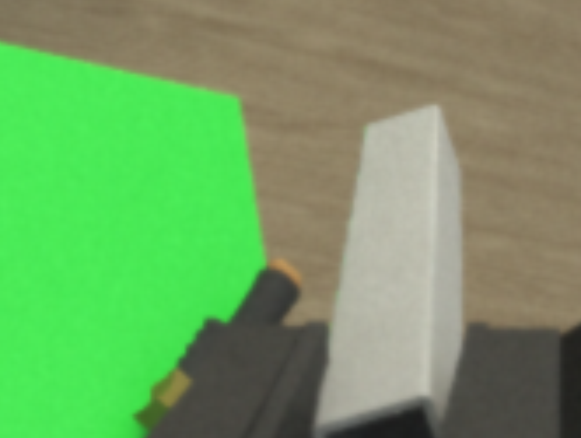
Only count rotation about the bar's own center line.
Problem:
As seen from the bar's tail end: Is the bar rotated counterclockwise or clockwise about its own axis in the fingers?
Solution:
counterclockwise
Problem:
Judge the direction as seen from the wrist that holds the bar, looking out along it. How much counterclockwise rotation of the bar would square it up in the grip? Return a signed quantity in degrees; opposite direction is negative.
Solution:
-16
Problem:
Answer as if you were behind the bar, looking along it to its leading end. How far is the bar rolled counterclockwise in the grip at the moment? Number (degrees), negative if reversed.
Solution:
+16
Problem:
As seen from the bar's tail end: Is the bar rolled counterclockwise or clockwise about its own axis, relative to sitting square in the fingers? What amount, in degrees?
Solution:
counterclockwise, 16 deg
